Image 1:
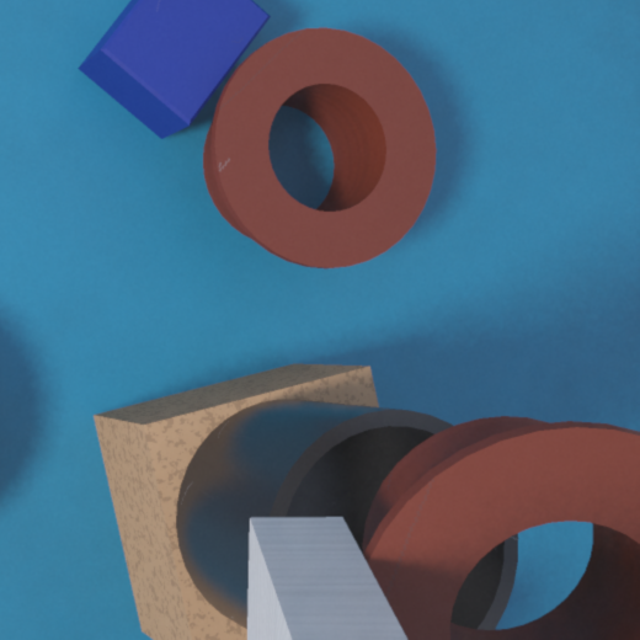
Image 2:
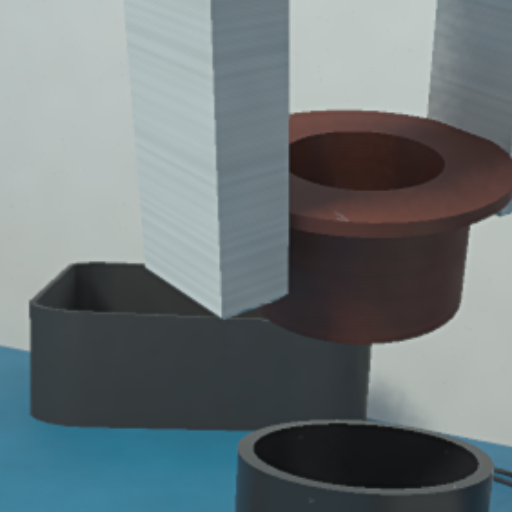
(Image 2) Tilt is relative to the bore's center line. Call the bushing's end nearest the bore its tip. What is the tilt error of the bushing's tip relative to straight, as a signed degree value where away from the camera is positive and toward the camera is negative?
+21°
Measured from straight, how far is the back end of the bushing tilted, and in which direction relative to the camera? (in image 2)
21°, toward the camera
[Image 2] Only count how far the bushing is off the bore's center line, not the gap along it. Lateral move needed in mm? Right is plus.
3.4 mm
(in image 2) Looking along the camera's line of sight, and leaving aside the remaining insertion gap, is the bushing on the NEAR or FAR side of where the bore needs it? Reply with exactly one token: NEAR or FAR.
FAR
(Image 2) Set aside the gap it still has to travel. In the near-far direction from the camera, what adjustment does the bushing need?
Move it nearer the camera.
